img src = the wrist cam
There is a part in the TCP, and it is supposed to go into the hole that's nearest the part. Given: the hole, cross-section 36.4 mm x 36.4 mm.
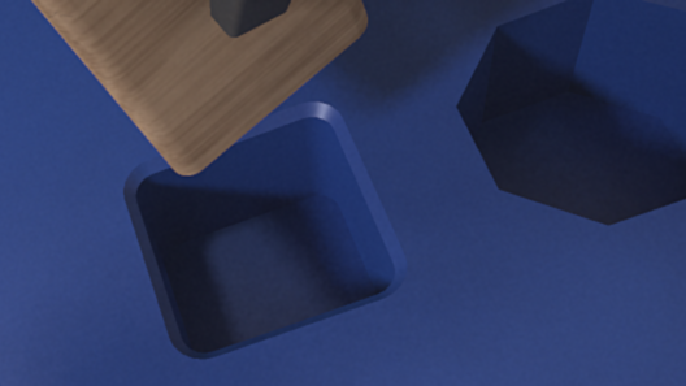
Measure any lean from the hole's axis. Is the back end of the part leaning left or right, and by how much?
Left, 12°

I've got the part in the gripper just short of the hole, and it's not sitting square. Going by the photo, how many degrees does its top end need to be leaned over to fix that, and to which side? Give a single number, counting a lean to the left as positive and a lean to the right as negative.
-12°

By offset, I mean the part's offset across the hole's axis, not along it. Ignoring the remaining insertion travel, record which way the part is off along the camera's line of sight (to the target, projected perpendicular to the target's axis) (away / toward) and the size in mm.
Away, 16.6 mm

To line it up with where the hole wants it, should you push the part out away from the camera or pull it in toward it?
Pull in

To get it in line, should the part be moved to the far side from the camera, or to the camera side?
To the camera side, 16.6 mm.

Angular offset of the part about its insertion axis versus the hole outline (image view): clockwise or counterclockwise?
counterclockwise

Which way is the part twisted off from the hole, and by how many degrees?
Counterclockwise, 16°
